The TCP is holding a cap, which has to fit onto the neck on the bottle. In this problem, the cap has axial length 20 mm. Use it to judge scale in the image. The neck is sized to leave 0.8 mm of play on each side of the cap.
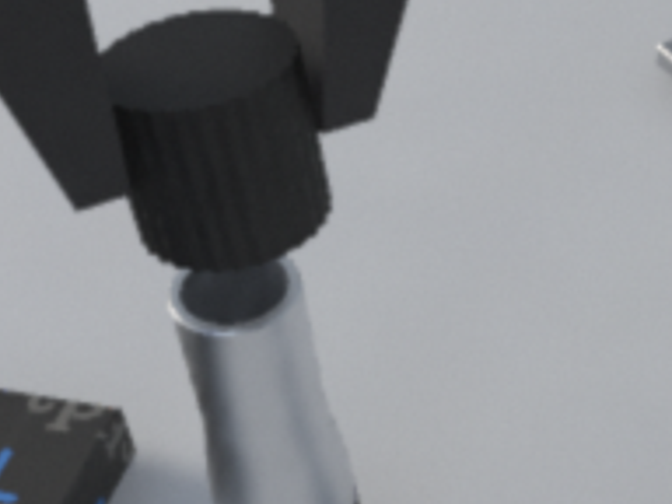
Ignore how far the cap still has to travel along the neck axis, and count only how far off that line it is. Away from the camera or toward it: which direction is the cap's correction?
Away from the camera.
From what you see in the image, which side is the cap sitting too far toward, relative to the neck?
The right
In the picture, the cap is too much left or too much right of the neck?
Too much right
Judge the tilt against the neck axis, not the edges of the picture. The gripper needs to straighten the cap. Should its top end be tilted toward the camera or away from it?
toward
